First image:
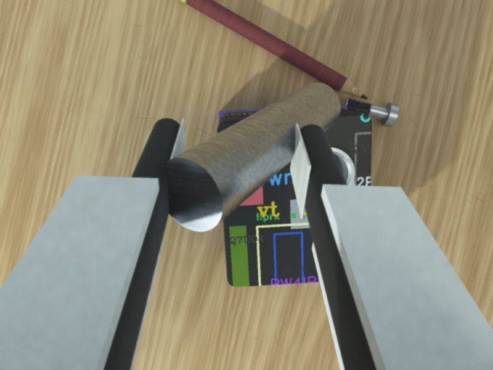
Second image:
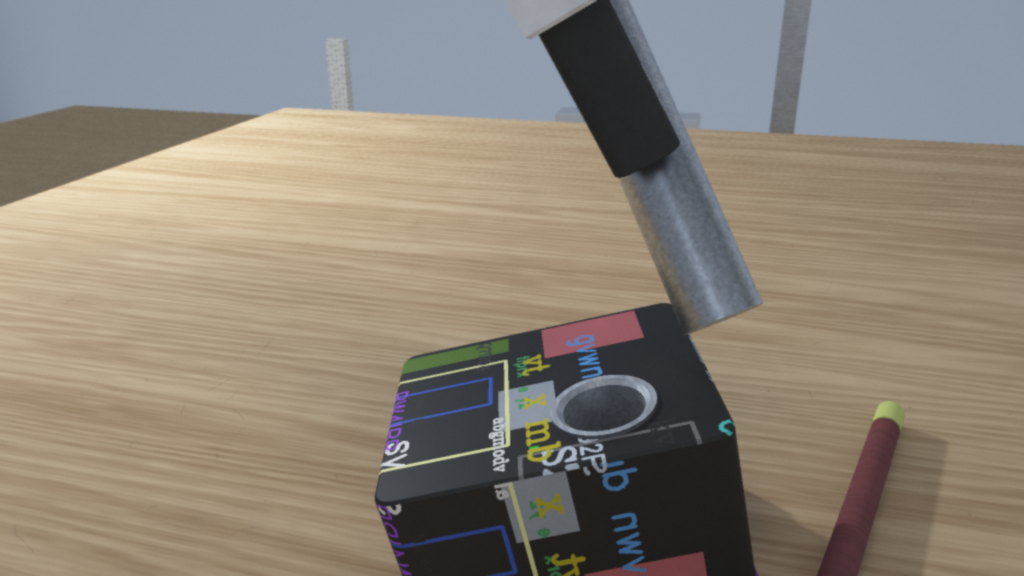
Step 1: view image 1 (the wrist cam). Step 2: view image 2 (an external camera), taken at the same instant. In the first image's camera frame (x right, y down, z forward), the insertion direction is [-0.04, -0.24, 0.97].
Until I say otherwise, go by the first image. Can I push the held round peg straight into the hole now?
Not yet. Tilt the held round peg's back end 31° to the right and 11° toward the top of the picture, pivoting on its tip. Shift the held round peg 9 mm to the right and 35 mm toward the bottom of the picture. Then push it straight in.
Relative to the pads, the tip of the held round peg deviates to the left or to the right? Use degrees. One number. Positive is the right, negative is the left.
31
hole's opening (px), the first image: (327, 174)
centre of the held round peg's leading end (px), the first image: (317, 106)
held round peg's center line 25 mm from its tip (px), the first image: (295, 121)
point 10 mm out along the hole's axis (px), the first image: (332, 179)
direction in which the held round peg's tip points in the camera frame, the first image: [0.49, -0.39, 0.78]
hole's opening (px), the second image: (603, 403)
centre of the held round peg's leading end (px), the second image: (723, 319)
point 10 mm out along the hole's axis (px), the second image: (596, 370)
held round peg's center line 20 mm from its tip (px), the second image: (693, 249)
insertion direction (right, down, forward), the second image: [0.22, 0.89, 0.39]
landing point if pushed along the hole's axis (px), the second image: (729, 362)
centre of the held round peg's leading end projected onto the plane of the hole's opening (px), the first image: (312, 104)
